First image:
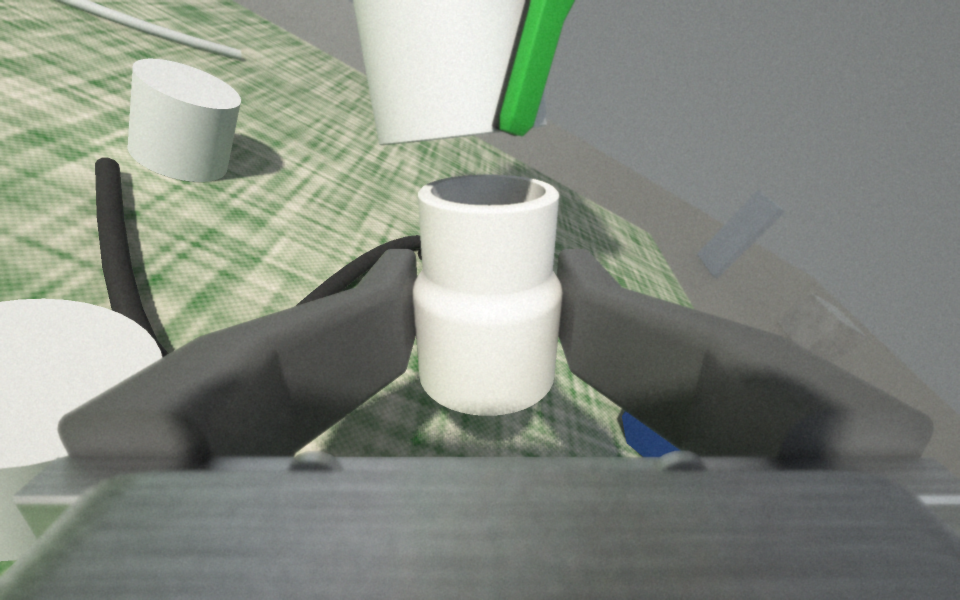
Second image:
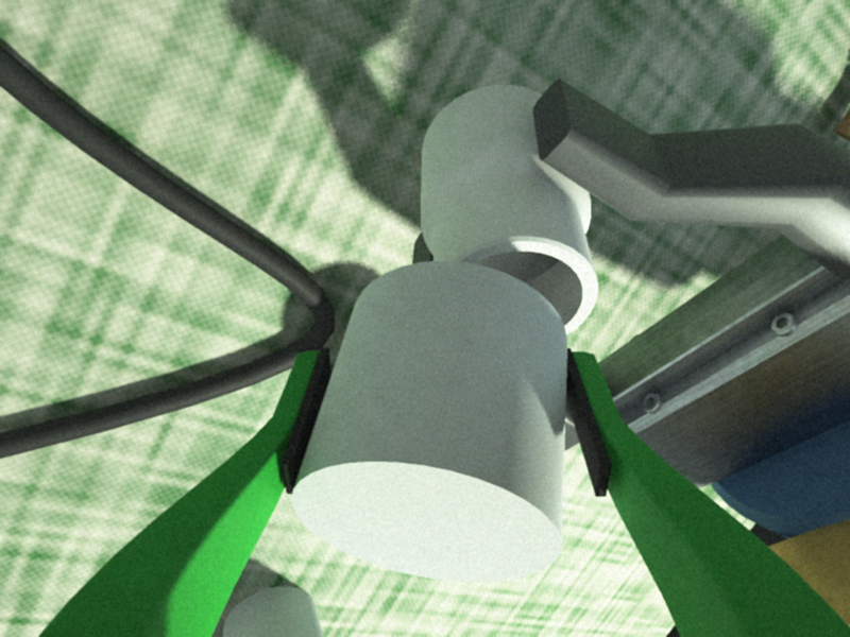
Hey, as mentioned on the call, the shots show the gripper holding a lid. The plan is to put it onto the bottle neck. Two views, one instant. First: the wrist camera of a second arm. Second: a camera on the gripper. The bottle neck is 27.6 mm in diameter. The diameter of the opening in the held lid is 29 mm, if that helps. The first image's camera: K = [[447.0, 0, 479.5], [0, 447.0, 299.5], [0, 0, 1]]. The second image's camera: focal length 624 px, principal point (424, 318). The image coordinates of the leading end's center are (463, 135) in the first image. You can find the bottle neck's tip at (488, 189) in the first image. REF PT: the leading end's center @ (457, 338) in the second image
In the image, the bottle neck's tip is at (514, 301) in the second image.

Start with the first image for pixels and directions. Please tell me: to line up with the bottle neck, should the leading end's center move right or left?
Right
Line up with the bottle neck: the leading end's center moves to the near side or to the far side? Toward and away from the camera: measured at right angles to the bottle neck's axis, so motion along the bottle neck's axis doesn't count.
Near side
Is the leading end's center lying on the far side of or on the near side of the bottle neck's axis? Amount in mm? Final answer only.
Far side, 8.6 mm
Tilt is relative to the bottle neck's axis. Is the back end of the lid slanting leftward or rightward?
It slants leftward.
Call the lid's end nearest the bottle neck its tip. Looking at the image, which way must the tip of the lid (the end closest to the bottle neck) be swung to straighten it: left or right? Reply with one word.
left
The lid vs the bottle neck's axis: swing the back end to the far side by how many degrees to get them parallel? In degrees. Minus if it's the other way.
-7
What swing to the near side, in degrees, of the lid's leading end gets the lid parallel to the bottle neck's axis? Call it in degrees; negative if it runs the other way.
-7
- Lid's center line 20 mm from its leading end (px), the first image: (450, 22)
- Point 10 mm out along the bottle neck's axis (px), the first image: (488, 135)
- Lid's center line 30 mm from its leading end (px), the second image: (425, 518)
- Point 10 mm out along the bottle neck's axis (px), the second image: (520, 347)
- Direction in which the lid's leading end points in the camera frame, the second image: [0.17, -0.74, 0.65]
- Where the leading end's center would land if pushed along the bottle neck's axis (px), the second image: (456, 298)
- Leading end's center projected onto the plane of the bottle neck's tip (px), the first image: (463, 179)
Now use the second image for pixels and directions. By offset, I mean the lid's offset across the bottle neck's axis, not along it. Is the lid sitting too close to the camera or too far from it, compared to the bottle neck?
Too close
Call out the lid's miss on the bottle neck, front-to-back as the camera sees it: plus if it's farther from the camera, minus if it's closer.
-1.9 mm
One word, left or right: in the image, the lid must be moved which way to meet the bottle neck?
right
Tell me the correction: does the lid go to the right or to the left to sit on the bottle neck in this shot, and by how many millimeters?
To the right, 9.8 millimeters
